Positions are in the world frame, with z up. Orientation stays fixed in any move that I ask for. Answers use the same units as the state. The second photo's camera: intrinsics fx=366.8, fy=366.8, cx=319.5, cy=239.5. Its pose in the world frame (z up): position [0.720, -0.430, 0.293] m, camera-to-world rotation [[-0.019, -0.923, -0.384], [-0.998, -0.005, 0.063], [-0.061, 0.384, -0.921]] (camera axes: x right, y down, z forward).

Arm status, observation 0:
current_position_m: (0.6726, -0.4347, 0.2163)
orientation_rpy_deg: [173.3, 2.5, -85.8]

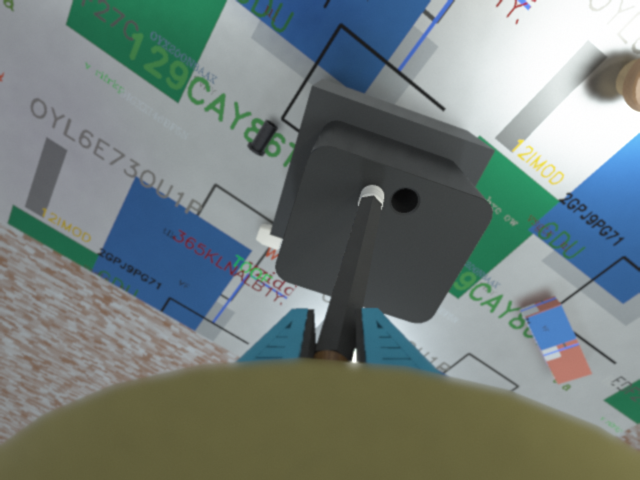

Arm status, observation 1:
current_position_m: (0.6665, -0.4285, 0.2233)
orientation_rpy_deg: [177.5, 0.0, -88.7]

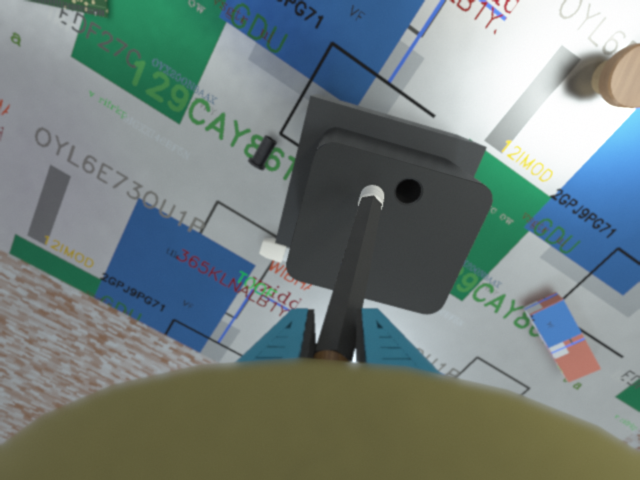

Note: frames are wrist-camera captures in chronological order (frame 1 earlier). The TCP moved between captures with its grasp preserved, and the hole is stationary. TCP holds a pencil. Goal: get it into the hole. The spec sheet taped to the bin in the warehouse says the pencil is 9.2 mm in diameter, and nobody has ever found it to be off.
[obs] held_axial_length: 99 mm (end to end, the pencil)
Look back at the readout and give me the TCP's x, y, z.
(0.6665, -0.4285, 0.2233)
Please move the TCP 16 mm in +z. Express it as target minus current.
(0.0000, 0.0000, 0.0160)
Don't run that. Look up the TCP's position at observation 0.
(0.6726, -0.4347, 0.2163)
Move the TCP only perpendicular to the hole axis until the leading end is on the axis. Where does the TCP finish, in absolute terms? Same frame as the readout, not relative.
(0.6650, -0.4444, 0.2233)
